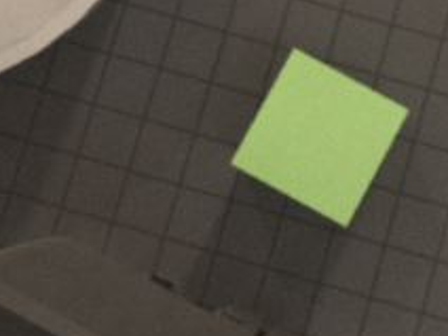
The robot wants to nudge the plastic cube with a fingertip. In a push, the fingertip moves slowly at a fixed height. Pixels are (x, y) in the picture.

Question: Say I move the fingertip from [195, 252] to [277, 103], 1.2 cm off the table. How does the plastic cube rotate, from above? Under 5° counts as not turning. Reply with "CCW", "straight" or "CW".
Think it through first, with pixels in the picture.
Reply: In the picture, it goes mostly up.
The center of mass is at [322, 137].
The push's line passes left of the center of mass.
Pushing up, left of the center of mass, turns it clockwise.
Answer: CW
